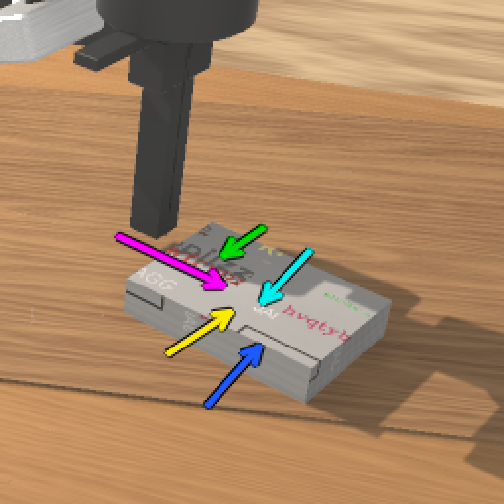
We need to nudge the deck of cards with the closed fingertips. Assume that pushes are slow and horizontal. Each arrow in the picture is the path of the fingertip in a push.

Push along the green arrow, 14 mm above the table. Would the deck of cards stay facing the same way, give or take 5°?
No.
